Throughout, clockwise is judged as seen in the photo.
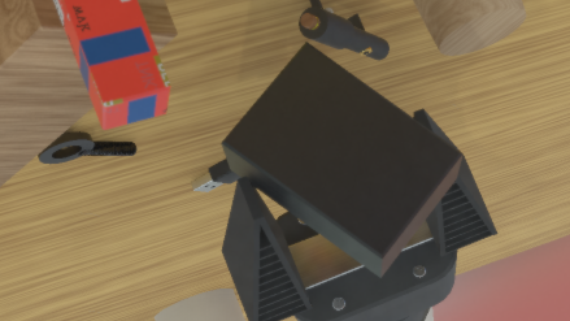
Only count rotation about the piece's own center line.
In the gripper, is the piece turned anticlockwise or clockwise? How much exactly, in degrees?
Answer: Anticlockwise, 32 degrees
